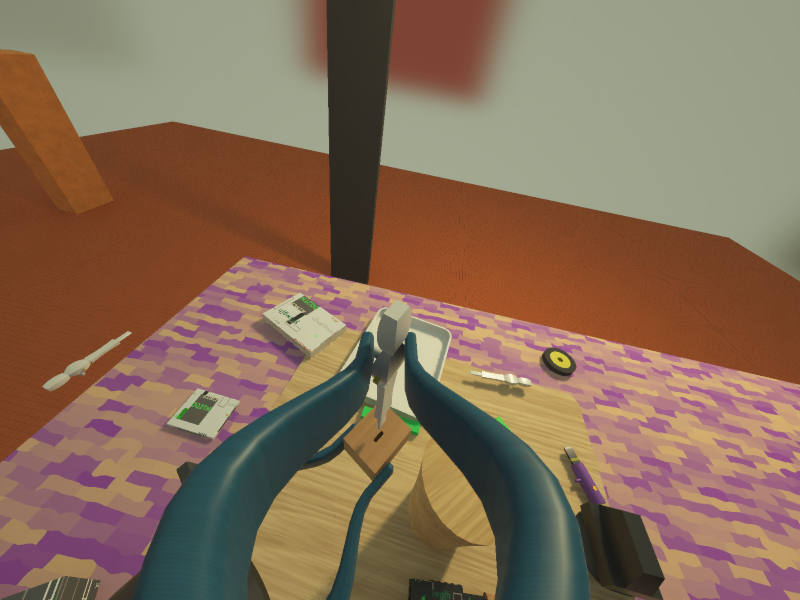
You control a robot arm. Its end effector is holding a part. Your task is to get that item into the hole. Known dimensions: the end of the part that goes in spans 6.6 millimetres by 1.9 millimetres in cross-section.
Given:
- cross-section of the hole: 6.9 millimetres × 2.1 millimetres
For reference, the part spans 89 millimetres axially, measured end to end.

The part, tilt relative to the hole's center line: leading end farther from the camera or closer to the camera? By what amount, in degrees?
0 degrees
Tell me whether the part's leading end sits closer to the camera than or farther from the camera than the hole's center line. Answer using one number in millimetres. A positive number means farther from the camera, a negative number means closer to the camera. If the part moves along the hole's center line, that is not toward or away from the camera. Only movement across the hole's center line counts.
3.6
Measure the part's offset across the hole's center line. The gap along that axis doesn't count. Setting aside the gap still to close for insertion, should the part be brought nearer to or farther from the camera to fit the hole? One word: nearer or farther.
nearer
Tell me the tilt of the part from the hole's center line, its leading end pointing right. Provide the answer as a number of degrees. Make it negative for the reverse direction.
0
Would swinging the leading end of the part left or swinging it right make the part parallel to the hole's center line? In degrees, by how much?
0 degrees
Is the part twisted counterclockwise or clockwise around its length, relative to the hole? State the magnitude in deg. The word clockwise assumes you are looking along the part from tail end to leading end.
counterclockwise, 9 degrees
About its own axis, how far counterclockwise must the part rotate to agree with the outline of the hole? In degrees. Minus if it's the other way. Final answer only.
-9
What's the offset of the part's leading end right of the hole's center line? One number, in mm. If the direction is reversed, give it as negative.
0.3
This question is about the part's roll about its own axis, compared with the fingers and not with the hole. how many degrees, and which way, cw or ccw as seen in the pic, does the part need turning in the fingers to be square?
31° ccw
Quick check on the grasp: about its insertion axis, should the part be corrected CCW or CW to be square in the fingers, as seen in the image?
CCW
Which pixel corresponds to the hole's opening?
(378, 436)
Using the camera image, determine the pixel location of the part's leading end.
(381, 423)
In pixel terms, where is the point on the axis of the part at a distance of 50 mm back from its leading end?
(387, 375)
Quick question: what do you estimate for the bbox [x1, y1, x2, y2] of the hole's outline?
[373, 431, 383, 442]
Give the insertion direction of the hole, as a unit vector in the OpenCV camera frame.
[-0.10, 0.72, 0.68]
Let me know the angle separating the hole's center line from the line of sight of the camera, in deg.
19 degrees
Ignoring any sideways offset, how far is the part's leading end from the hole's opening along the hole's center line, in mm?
8.1 mm
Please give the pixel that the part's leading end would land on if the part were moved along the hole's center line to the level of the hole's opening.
(380, 429)
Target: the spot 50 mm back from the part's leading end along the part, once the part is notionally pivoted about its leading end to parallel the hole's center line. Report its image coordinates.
(387, 375)
